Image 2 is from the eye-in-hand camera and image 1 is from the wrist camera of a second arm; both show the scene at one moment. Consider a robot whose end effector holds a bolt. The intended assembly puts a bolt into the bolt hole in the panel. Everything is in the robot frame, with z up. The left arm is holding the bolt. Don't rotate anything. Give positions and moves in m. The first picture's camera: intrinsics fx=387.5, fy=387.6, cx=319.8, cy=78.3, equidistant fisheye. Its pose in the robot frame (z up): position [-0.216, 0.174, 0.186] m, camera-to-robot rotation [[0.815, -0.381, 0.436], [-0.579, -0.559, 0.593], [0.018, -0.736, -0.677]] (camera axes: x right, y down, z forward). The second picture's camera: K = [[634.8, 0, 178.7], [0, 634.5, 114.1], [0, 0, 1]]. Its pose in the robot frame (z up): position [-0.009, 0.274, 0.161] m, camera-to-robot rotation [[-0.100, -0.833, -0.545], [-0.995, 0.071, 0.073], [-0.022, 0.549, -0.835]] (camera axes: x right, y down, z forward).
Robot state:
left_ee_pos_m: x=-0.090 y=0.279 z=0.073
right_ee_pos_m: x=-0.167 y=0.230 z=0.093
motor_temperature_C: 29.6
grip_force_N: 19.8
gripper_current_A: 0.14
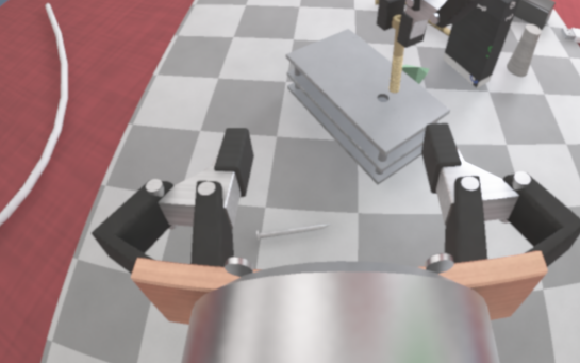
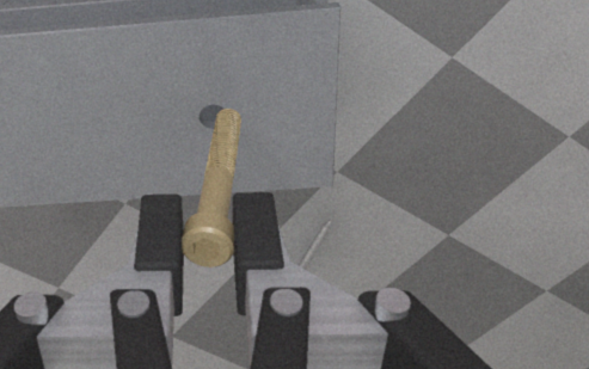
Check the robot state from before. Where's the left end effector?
x=-0.090 y=0.279 z=0.073

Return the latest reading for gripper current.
0.14 A

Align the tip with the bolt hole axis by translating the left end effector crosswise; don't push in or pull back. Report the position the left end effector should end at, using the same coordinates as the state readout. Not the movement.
x=-0.094 y=0.283 z=0.073

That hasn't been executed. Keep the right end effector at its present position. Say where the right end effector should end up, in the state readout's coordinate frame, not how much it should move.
x=-0.167 y=0.230 z=0.093
